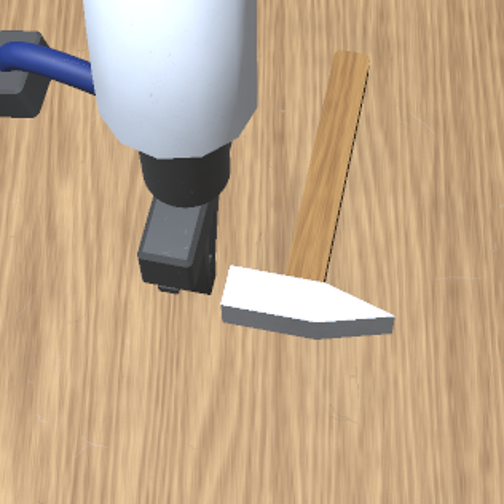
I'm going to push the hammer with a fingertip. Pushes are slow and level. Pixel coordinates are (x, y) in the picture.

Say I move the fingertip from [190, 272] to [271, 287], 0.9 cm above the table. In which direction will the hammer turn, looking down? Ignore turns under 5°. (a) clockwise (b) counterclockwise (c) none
c
